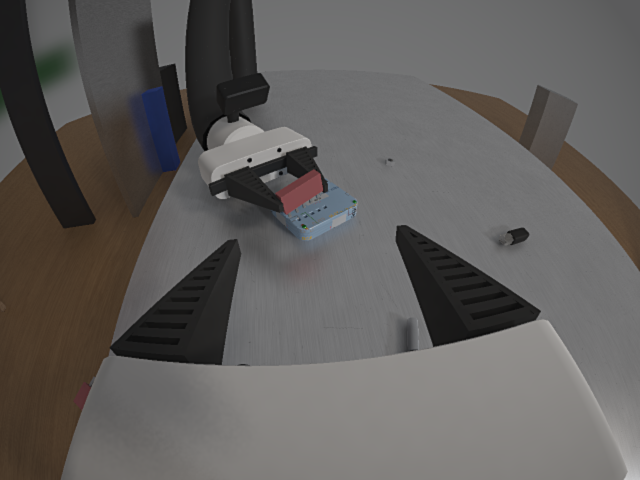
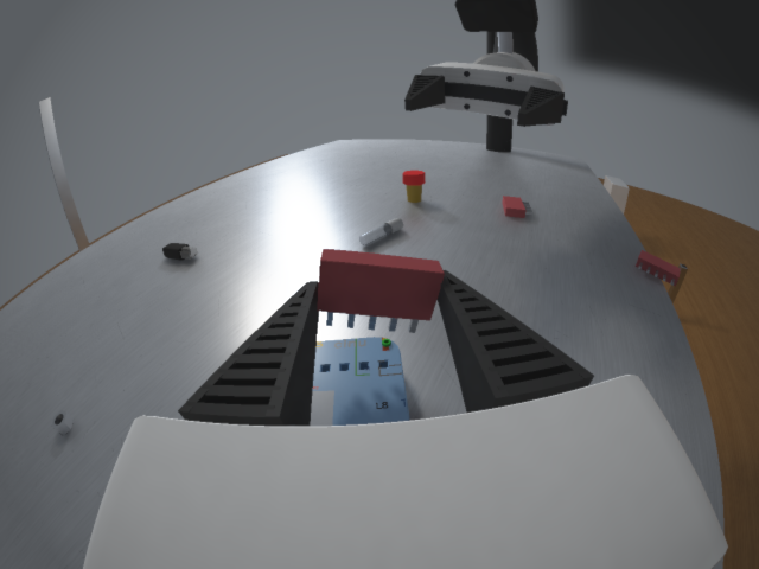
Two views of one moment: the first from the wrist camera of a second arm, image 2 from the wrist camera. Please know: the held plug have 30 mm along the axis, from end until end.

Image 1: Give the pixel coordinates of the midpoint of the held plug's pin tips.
(304, 207)
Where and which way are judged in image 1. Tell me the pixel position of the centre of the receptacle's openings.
(312, 213)
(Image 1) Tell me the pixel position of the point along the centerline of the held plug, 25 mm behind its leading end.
(298, 186)
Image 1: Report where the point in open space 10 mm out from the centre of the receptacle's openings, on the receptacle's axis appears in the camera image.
(312, 205)
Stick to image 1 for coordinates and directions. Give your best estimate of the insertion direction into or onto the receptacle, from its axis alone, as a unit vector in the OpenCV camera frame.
[-0.02, 0.71, 0.71]
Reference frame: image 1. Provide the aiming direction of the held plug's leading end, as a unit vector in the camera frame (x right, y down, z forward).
[0.14, 0.60, 0.79]
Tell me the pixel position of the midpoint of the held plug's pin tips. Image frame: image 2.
(371, 327)
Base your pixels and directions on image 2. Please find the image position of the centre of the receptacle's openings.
(344, 366)
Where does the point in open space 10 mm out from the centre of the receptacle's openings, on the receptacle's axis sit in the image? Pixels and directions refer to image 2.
(340, 350)
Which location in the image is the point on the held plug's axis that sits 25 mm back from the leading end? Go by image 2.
(380, 271)
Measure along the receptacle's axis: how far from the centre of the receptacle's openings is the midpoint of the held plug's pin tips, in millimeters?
16.3 mm
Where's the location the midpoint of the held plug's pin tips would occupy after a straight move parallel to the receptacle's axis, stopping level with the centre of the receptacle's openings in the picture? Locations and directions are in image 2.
(374, 356)
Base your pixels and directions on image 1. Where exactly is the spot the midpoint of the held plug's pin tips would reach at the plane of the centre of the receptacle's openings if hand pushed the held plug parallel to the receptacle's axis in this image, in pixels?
(304, 220)
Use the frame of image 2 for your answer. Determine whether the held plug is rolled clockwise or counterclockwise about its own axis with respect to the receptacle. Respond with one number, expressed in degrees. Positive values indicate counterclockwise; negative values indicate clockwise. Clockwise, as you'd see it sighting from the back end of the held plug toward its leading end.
0
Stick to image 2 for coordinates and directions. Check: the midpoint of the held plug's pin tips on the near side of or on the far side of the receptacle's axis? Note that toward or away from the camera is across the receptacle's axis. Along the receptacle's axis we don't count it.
far side
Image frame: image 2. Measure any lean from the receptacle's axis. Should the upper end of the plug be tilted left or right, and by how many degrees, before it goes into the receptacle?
Left, 12 degrees
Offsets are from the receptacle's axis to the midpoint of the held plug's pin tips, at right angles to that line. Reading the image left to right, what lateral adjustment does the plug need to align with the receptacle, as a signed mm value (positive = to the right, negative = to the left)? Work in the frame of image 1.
+7.3 mm
